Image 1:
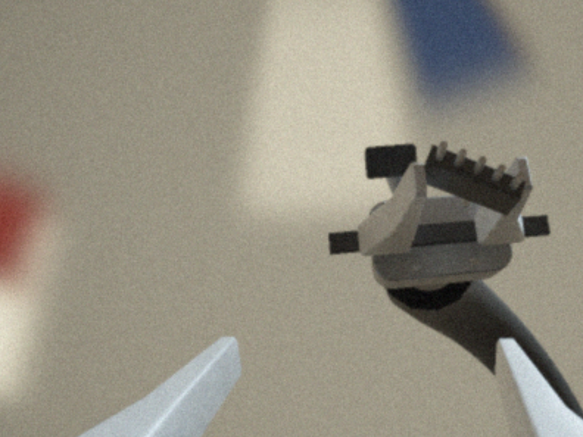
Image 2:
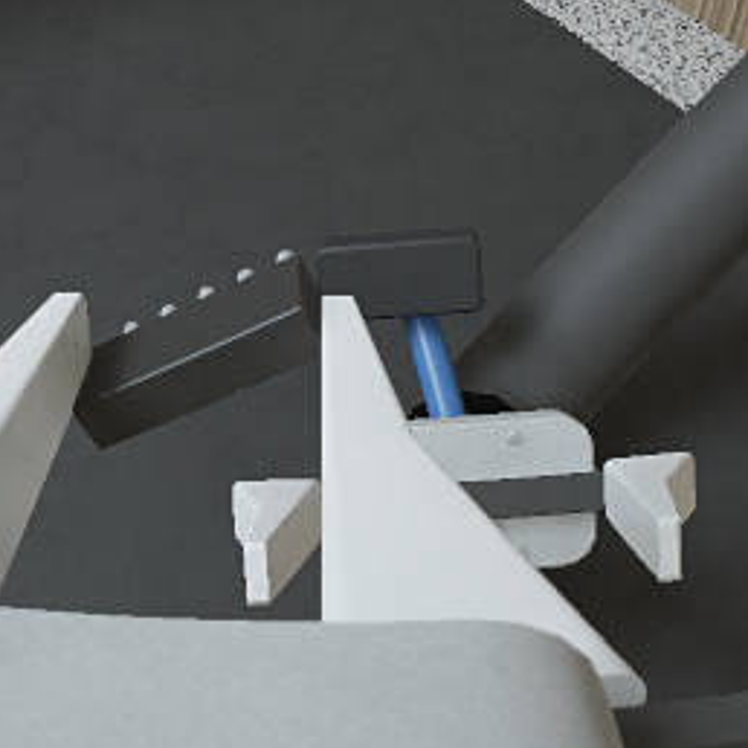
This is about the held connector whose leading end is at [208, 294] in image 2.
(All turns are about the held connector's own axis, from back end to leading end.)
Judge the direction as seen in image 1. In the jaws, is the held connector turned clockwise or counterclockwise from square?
clockwise
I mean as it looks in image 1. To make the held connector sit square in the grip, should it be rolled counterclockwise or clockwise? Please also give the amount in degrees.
26° counterclockwise
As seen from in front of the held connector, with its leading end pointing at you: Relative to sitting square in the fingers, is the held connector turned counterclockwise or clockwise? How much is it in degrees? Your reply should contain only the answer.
26° clockwise
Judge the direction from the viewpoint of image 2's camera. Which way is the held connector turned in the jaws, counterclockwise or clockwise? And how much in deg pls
26° counterclockwise
